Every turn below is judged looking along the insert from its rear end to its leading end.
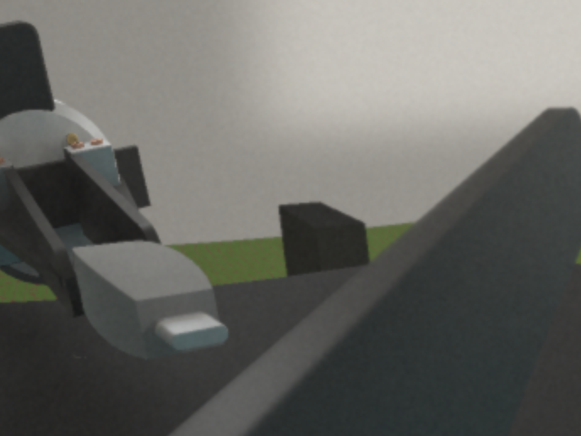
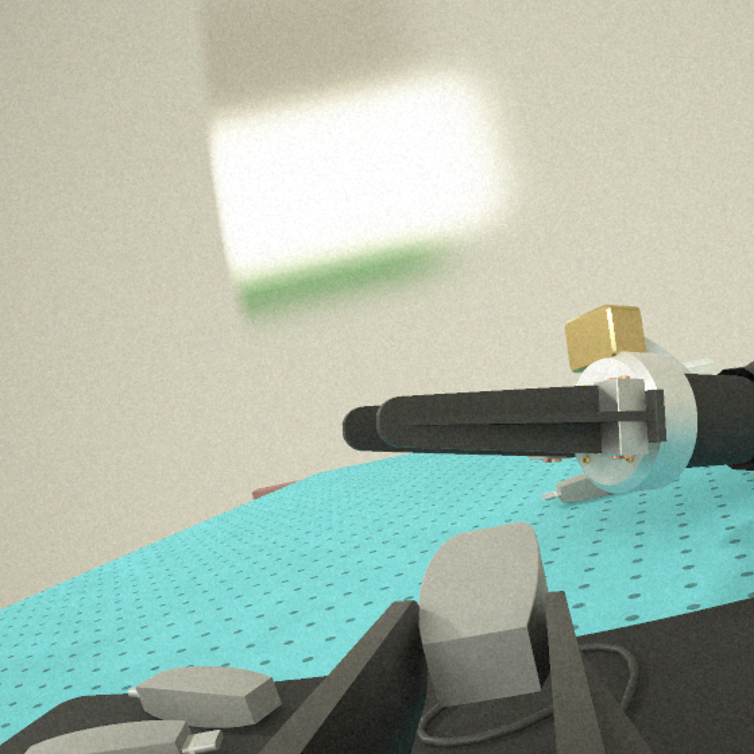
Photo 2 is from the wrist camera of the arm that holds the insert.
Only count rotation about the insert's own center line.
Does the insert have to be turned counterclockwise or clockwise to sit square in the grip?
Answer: clockwise
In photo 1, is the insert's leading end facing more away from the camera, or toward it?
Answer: toward
